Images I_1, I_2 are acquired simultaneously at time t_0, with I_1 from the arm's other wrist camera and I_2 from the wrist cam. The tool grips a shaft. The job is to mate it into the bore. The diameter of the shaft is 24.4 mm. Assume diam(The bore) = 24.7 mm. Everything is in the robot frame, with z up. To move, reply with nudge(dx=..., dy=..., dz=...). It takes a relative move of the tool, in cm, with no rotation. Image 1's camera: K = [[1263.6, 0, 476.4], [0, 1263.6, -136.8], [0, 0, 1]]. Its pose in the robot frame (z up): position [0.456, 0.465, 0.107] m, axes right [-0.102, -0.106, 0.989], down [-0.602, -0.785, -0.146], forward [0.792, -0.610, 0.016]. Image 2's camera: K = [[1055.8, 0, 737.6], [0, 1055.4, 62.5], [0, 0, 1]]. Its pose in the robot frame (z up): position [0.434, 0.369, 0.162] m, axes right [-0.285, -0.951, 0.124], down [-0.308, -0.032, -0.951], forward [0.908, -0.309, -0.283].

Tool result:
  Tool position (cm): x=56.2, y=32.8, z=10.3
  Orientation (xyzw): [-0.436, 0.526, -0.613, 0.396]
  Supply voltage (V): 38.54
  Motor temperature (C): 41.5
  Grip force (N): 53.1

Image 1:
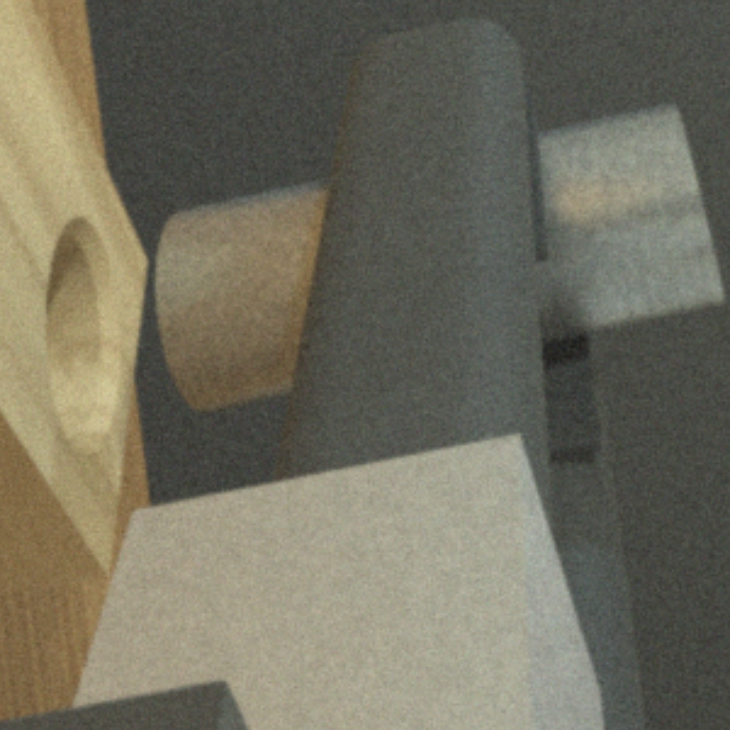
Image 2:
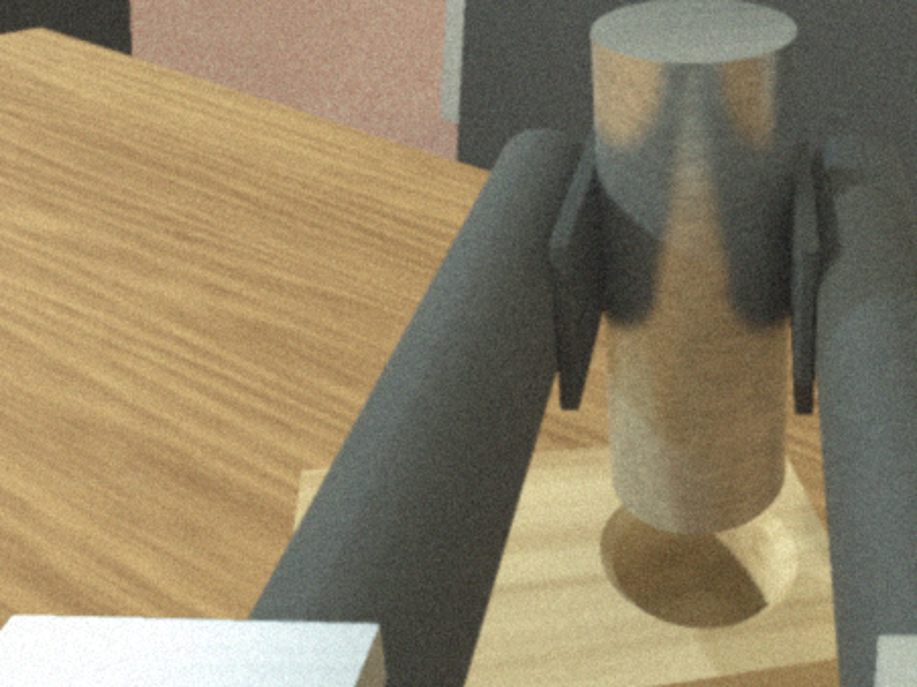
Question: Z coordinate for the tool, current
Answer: 10.3
